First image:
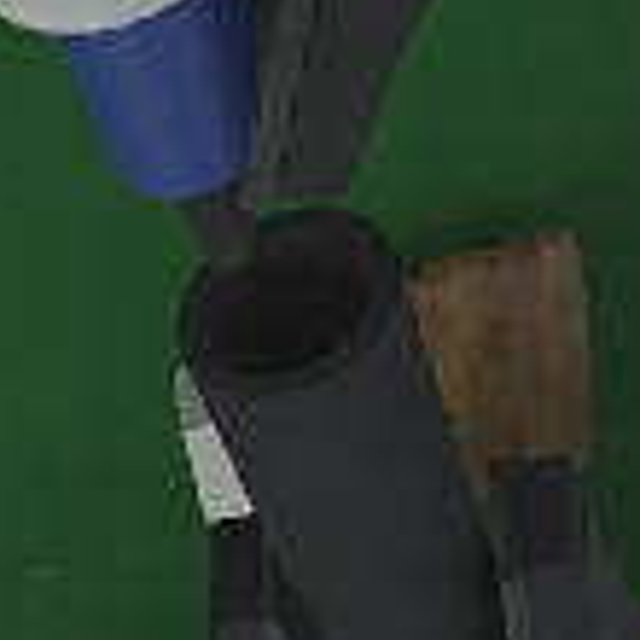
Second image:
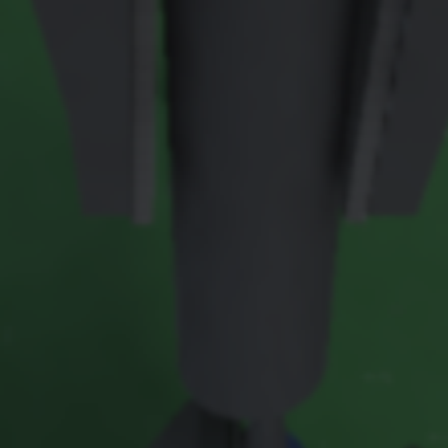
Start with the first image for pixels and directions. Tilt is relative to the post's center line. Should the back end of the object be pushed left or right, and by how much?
Left, 2°
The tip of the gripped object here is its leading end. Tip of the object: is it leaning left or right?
Left.
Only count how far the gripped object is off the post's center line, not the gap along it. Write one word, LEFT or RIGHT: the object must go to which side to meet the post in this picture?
LEFT
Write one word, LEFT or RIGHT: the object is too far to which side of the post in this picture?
RIGHT
